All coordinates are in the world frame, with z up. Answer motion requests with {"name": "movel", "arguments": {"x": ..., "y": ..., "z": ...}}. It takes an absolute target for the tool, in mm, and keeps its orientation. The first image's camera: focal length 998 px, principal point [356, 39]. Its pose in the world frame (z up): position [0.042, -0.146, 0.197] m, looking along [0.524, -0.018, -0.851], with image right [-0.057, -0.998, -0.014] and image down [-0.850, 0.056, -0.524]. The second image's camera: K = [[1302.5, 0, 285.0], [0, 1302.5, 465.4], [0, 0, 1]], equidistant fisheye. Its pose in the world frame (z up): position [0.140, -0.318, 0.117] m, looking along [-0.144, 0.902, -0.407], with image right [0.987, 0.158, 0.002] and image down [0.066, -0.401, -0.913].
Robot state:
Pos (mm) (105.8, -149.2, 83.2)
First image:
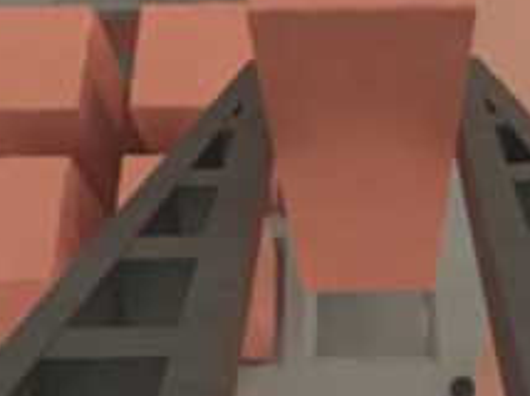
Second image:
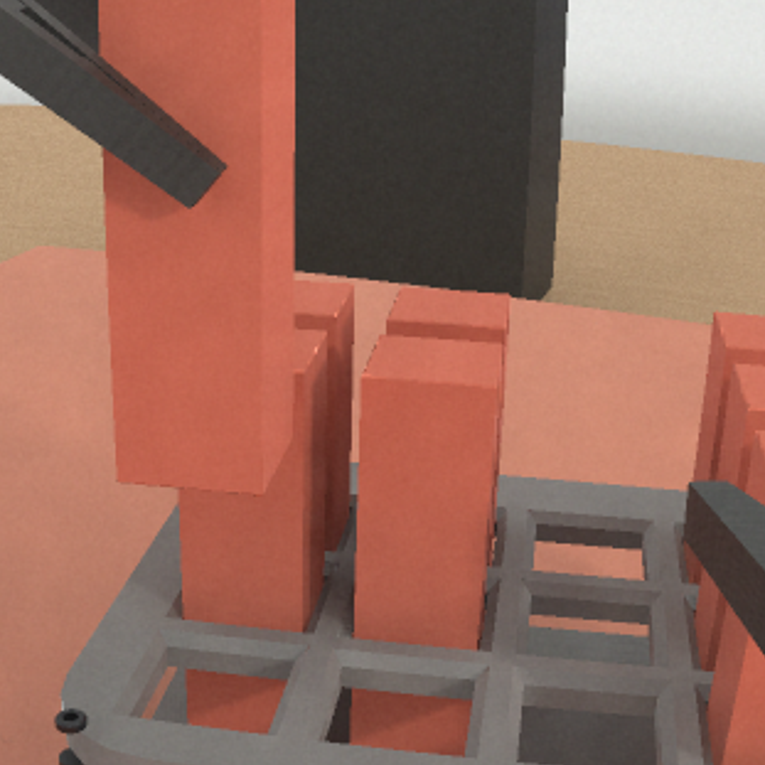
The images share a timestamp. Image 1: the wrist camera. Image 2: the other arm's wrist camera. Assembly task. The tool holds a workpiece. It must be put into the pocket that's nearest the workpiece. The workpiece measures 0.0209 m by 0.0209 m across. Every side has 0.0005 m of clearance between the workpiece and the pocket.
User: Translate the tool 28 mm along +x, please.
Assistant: {"name": "movel", "arguments": {"x": 133.8, "y": -149.2, "z": 83.2}}

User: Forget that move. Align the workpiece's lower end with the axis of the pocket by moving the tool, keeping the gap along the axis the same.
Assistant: {"name": "movel", "arguments": {"x": 105.8, "y": -149.5, "z": 83.2}}
